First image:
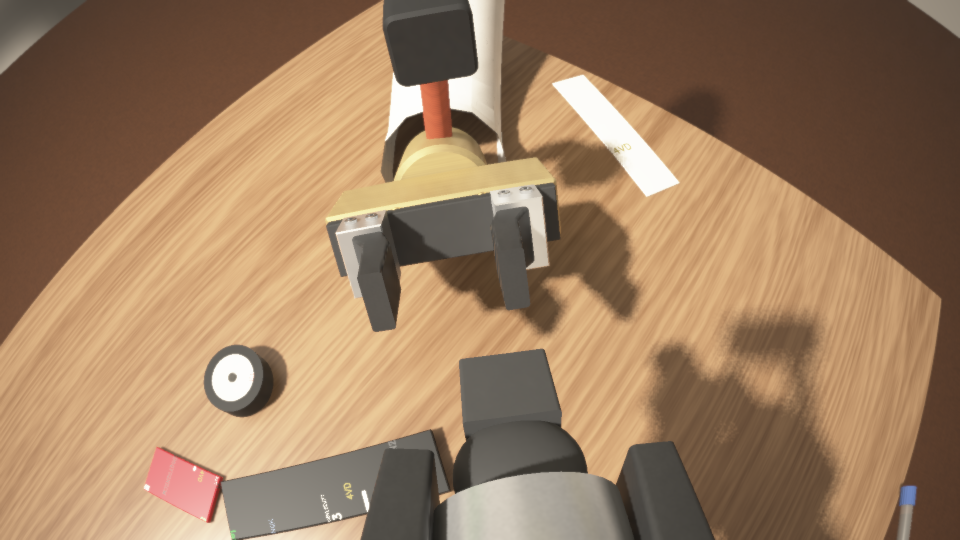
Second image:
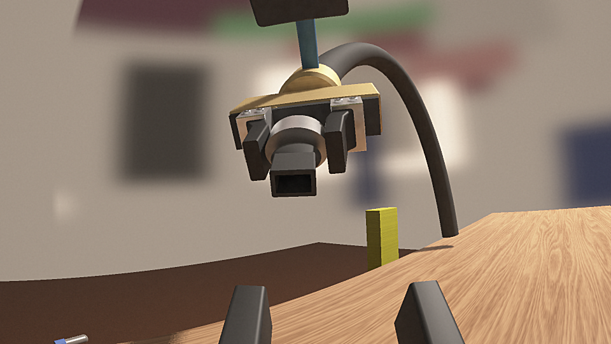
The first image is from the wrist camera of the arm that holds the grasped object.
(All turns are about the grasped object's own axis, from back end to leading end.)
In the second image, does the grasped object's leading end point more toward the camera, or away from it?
Toward
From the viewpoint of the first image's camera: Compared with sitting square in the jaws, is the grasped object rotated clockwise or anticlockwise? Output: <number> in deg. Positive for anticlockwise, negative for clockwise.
+5.6
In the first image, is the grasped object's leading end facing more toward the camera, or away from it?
Away
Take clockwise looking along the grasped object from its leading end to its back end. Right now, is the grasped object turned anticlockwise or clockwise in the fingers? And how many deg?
5.6° clockwise
